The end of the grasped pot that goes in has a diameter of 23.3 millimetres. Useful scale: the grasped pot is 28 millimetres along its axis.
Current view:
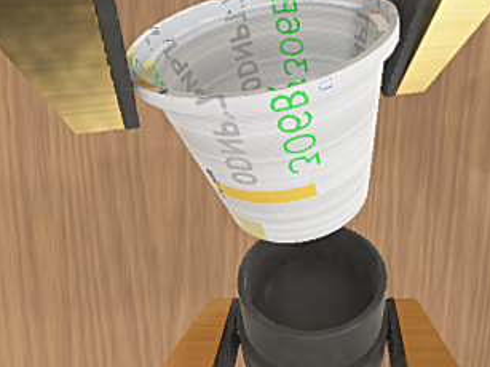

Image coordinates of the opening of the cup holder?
(312, 271)
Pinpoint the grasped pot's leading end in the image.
(298, 189)
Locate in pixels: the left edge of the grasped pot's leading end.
(231, 199)
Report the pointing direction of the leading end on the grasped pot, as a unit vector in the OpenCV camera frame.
[0.13, 0.75, 0.65]
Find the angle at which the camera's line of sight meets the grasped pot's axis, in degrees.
49°
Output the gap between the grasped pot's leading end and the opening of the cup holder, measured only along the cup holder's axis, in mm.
20.8 mm
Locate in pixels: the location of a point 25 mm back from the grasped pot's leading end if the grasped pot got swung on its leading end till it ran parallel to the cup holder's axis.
(292, 43)
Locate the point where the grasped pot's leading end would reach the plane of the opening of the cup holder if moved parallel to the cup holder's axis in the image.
(302, 272)
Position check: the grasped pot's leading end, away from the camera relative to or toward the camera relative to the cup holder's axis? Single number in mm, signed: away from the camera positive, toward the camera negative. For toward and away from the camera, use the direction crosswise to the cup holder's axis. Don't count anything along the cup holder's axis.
-0.1
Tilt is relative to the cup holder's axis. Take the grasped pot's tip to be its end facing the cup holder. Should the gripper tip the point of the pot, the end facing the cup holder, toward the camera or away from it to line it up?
Toward the camera
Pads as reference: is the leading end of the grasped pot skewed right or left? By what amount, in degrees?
Right, 12°
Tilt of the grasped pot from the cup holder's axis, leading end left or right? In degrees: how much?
Right, 8°
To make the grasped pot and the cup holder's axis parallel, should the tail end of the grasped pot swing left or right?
Right
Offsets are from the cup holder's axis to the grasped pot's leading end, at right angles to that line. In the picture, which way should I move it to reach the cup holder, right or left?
right
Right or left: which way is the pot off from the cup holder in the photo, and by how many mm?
Left, 2.1 mm
